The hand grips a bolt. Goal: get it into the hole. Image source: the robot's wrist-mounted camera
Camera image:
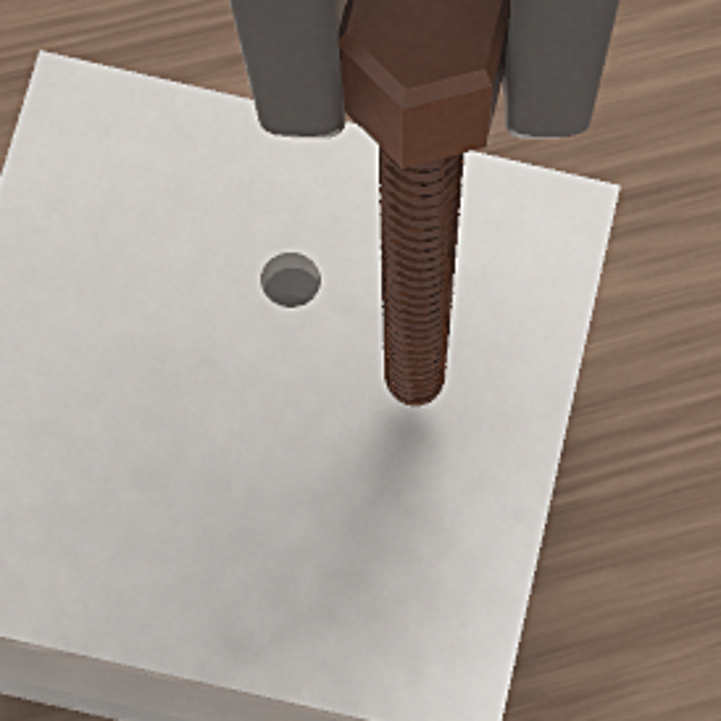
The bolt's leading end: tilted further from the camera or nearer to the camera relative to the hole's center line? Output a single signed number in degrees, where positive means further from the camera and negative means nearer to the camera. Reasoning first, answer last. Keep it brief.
If it were straight, the bolt would be seen about 35° from end-on
It's seen about 30° from end-on
Its upper end leans 35 - 30 = 5° nearer to the camera, so its leading end points further from the camera
Answer: +5
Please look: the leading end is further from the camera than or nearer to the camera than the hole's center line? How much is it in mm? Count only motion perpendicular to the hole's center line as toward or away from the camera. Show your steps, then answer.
Leading end at (414, 377), hole at (290, 279)
Gap along the axis ≈ 7.0 mm
Pushed straight in, it lands at (414, 411)
Its miss has a component of 137.6 px nearer to the camera
Scale that way ≈ 6.78 px/mm
Offset = 137.6 / 6.78 = 20.3 mm
Answer: nearer, 20.3 mm
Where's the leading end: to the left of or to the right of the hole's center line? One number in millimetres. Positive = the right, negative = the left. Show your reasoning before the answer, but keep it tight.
Leading end at (414, 377), hole at (290, 279)
Gap along the axis ≈ 7.0 mm
Pushed straight in, it lands at (414, 411)
Its miss has a component of 113.2 px to the right
Scale that way ≈ 7.3 px/mm
Offset = 113.2 / 7.3 = 15.5 mm
Answer: +15.5
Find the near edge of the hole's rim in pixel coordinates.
(292, 307)
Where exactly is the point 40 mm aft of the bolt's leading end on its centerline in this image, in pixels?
(422, 116)
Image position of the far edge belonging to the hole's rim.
(288, 252)
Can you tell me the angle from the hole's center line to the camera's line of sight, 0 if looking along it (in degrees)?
40°
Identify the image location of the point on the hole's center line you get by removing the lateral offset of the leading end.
(284, 239)
